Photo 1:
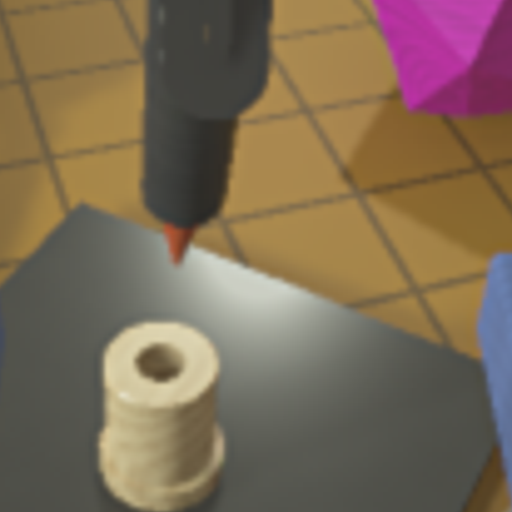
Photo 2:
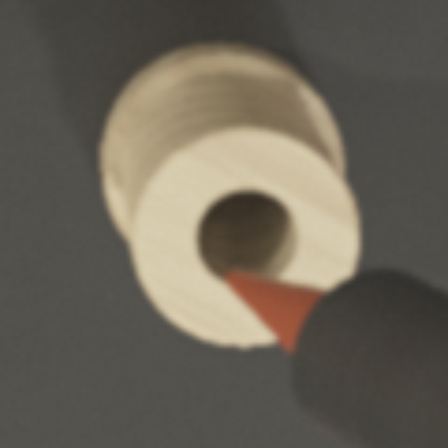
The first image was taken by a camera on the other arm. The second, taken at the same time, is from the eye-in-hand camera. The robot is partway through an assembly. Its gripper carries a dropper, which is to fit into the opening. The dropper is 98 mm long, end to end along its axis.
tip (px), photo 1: (177, 262)
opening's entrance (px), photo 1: (161, 362)
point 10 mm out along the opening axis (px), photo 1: (160, 330)
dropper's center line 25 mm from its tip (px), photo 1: (182, 201)
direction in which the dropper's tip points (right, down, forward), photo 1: [-0.04, 0.54, 0.84]
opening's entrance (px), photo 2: (247, 238)
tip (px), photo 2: (234, 279)
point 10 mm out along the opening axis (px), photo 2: (256, 265)
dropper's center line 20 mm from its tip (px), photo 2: (326, 331)
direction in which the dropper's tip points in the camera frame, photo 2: [-0.53, -0.27, 0.81]
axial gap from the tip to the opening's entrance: 26.3 mm
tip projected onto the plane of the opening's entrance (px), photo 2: (213, 208)
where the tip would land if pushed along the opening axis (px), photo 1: (176, 349)
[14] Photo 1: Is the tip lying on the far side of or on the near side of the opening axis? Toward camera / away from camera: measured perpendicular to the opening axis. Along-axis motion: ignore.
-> far side
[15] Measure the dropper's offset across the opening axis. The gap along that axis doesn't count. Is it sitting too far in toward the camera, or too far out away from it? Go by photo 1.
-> Too far out away from it
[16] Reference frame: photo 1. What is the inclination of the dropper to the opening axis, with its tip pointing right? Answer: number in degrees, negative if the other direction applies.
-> -2
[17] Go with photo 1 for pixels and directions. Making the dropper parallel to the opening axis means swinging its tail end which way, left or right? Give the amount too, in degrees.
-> 2 deg left
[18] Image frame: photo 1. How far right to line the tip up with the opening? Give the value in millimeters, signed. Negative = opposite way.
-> -3.4
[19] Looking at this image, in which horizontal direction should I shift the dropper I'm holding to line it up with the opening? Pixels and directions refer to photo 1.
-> To the left.
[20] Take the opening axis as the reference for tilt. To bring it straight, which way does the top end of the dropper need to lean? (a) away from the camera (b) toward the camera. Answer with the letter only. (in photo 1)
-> a
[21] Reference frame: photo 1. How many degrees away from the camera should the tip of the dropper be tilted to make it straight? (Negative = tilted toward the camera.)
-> -19°
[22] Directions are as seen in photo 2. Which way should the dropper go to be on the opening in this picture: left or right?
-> right
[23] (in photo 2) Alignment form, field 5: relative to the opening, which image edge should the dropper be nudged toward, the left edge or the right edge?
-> Right edge
